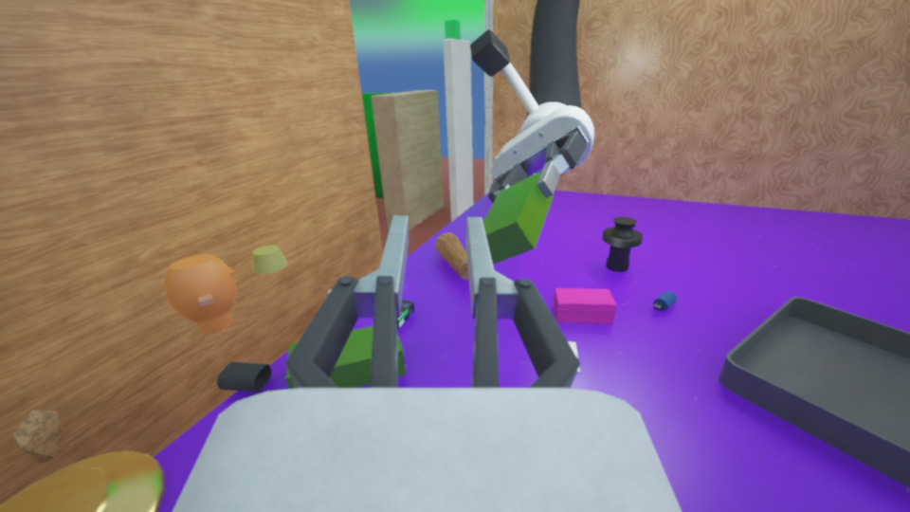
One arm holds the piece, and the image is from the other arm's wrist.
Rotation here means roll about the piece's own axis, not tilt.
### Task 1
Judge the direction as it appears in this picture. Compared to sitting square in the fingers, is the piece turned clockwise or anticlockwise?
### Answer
Clockwise

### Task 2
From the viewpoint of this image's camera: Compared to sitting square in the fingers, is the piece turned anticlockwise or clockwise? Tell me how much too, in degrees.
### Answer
Clockwise, 3.4°
